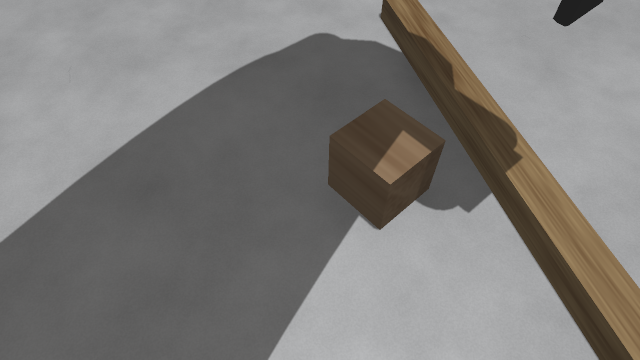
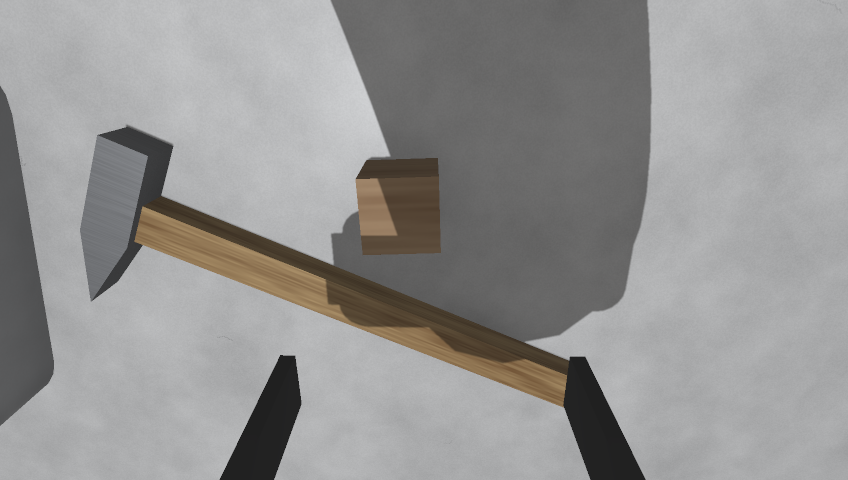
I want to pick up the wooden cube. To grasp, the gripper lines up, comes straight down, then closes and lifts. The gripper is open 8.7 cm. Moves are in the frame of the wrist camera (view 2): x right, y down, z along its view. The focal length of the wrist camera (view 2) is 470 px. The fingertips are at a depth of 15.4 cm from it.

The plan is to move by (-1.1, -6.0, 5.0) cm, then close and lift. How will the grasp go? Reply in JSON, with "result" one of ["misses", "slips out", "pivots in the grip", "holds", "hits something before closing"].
{"result": "holds"}

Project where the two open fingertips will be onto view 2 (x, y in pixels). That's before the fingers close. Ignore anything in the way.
(304, 206) and (504, 206)

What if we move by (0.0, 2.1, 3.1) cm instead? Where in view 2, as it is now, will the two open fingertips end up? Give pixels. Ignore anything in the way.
(320, 407) and (541, 408)

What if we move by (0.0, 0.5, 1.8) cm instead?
(312, 376) and (550, 377)
